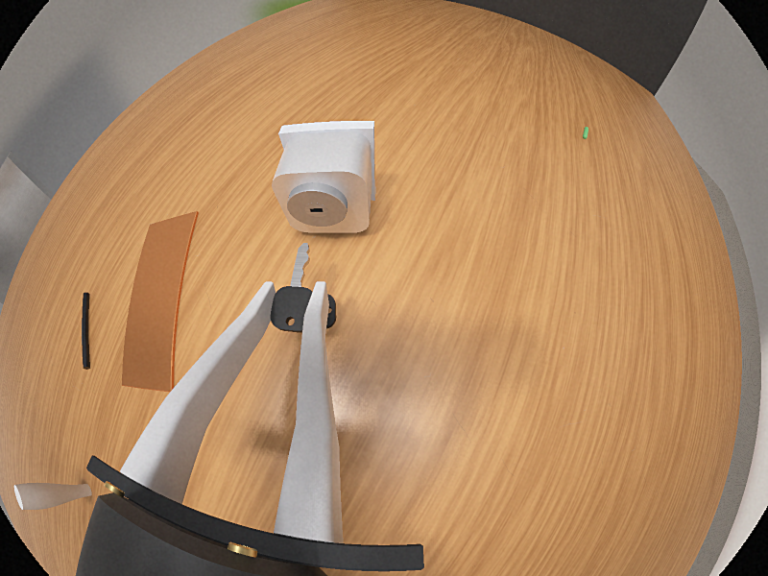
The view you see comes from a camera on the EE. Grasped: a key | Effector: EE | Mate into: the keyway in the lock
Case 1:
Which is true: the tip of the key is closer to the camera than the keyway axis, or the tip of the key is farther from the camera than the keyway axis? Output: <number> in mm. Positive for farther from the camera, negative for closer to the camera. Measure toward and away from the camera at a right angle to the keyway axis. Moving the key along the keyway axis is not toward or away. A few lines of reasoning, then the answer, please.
Tip at [306, 244], keyway at [316, 210]
Gap along the axis ≈ 20.5 mm
Pushed straight in, it lands at [312, 210]
Its miss has a component of 0.9 px farther from the camera
Scale that way ≈ 1.12 px/mm
Offset = 0.9 / 1.12 = 0.8 mm
=> 0.8
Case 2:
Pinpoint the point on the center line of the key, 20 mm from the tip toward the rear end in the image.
[298, 282]
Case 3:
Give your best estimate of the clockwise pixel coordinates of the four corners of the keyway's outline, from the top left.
[309, 208], [322, 208], [323, 212], [310, 212]
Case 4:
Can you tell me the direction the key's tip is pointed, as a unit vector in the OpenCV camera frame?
[0.07, -0.93, 0.36]
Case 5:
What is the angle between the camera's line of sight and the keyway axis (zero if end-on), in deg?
54
